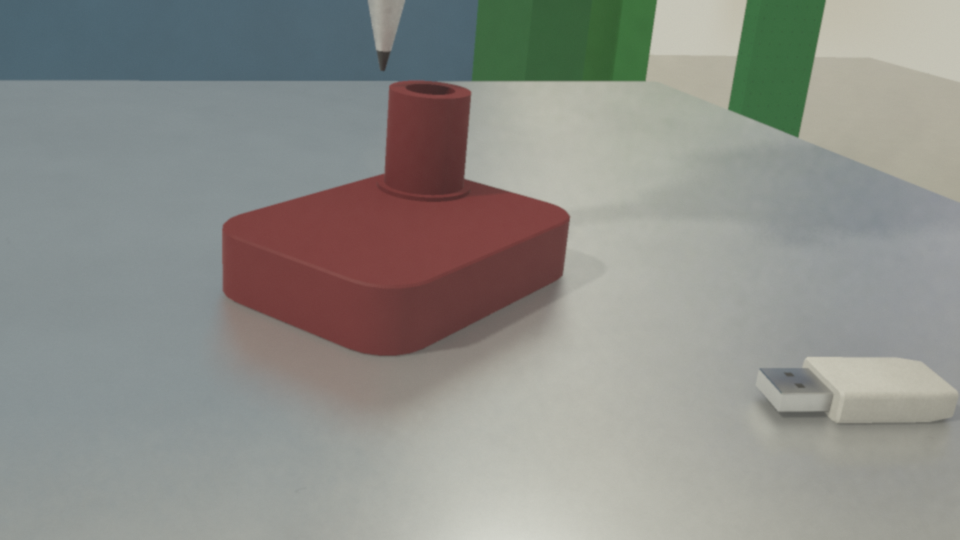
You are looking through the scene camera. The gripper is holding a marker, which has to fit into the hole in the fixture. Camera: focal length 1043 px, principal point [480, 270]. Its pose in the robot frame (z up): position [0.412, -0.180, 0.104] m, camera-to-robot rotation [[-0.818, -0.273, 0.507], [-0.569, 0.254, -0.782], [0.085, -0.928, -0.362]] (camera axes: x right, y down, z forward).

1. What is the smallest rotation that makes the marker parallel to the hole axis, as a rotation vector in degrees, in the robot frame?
[0, 0, 0]
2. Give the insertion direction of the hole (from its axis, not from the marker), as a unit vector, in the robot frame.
[0.00, 0.00, -1.00]
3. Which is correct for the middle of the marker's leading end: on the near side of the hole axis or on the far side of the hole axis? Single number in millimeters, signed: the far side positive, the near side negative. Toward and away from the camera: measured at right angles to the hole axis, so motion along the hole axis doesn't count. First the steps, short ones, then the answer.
Lower end at [382, 70], hole at [430, 89]
Gap along the axis ≈ 4.2 mm
Pushed straight in, it lands at [381, 86]
Its miss has a component of 0.5 px to the near side
Scale that way ≈ 0.75 px/mm
Offset = 0.5 / 0.75 = 0.7 mm
Answer: -0.7
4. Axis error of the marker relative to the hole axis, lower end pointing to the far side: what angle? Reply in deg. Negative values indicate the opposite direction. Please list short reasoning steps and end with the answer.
If it were straight, the marker would be seen about 79° from end-on
It's seen about 79° from end-on
Its top leans 79 - 79 = 0°
Answer: 0
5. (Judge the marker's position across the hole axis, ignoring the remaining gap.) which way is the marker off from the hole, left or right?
left
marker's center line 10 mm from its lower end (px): [384, 33]
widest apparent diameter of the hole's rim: 51 px
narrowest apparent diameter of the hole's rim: 10 px
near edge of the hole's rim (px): [430, 94]
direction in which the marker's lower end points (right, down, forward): [-0.08, 0.93, 0.36]
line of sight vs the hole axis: 78°
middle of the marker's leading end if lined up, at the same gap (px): [431, 73]
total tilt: 0°
